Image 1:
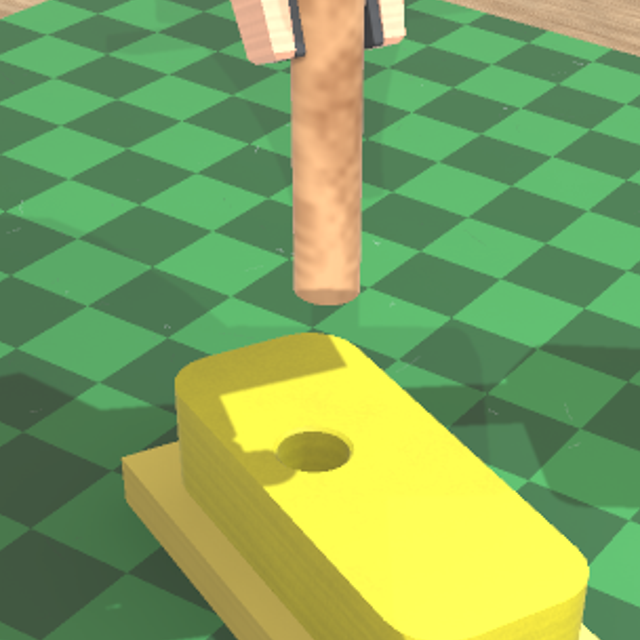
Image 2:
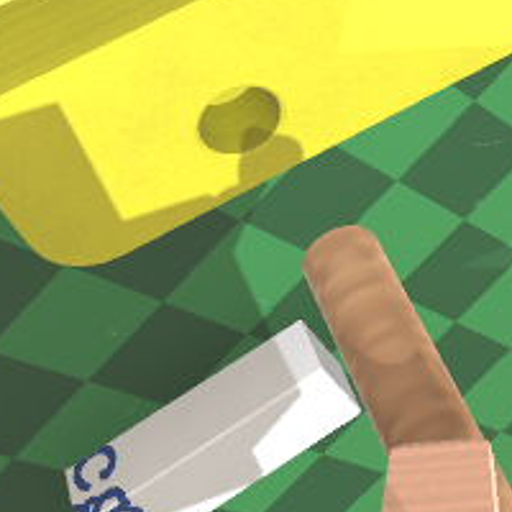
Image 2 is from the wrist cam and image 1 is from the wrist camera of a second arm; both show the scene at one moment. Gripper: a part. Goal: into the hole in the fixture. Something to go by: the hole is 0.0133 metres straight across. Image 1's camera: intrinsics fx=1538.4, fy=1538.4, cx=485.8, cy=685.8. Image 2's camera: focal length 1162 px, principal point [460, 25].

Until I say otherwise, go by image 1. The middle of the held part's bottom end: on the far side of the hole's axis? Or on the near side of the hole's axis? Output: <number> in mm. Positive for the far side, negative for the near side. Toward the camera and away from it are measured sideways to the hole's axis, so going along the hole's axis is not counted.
-3.9
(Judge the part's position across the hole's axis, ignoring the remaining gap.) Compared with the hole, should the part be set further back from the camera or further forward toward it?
Further back
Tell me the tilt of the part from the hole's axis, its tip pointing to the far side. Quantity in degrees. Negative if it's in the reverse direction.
0
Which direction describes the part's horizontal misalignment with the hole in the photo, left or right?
Right
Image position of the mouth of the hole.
[313, 448]
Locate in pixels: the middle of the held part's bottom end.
[327, 288]
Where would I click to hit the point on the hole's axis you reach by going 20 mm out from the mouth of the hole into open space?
[312, 351]
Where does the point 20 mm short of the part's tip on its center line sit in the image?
[327, 172]
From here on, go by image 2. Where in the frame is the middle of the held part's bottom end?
[340, 255]
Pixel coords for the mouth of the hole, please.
[241, 123]
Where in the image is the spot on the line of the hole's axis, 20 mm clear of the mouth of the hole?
[279, 205]
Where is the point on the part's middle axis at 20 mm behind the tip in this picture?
[394, 365]
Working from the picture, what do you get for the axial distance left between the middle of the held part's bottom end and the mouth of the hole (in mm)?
34.2
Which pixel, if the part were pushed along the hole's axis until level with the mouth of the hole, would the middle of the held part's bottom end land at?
[267, 109]
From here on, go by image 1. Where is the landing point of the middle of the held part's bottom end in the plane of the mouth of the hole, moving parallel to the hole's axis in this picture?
[327, 461]
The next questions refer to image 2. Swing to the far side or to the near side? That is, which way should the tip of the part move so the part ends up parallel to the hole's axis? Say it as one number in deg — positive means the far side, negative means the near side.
0
